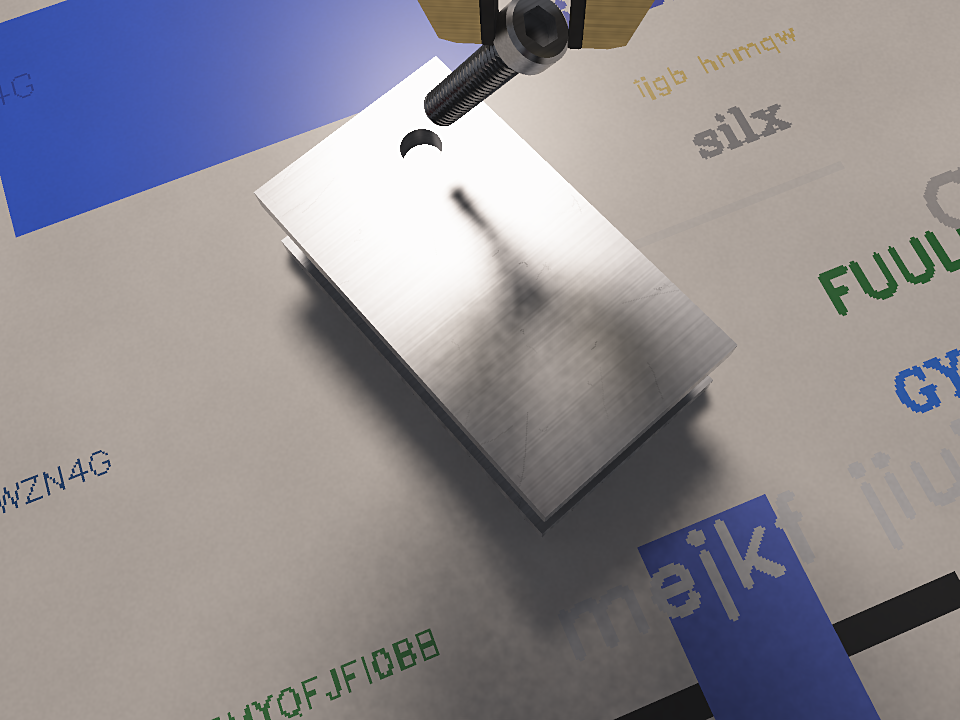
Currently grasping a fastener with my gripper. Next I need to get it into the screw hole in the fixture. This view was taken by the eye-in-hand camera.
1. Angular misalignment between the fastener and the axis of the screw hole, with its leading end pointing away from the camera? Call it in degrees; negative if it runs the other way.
17
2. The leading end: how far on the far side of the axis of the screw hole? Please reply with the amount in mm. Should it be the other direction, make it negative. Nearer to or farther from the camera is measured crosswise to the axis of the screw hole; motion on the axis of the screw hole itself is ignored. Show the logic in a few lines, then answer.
Leading end at (440, 108), screw hole at (421, 147)
Gap along the axis ≈ 11.4 mm
Pushed straight in, it lands at (446, 149)
Its miss has a component of 5.6 px closer to the camera
Scale that way ≈ 5.22 px/mm
Offset = 5.6 / 5.22 = 1.1 mm
Answer: -1.1
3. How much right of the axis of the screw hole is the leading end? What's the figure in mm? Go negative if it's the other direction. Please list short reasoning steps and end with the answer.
Leading end at (440, 108), screw hole at (421, 147)
Gap along the axis ≈ 11.4 mm
Pushed straight in, it lands at (446, 149)
Its miss has a component of 24.4 px right
Scale that way ≈ 6.01 px/mm
Offset = 24.4 / 6.01 = 4.1 mm
Answer: 4.1
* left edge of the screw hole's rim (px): (399, 150)
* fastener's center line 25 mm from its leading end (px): (521, 41)
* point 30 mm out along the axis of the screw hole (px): (398, 25)
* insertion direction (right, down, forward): [0.04, 0.32, 0.95]
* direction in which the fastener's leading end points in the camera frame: [-0.46, 0.10, 0.88]
